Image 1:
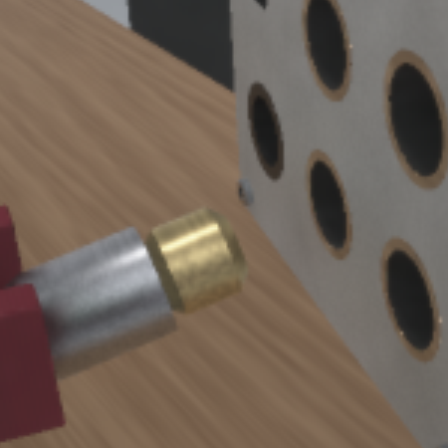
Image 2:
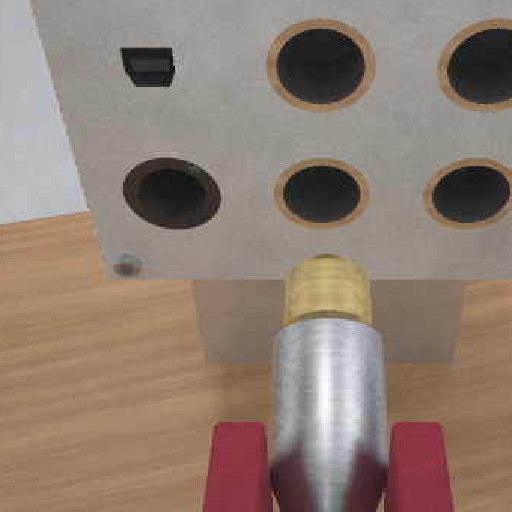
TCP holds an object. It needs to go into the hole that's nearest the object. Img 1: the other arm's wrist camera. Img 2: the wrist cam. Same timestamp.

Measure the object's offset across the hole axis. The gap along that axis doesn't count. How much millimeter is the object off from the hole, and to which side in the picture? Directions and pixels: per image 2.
1.2 mm to the right
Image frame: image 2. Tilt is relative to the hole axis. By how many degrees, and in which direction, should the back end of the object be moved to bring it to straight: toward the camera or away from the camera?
11°, toward the camera
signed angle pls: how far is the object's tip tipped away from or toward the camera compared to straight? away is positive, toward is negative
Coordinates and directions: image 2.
-11°
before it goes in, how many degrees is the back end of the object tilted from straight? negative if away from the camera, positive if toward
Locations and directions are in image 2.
-11°
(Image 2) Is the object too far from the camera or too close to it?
Too far from the camera, by 2.4 mm.
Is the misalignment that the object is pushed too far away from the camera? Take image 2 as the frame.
Yes
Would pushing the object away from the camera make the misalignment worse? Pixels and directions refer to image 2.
Yes
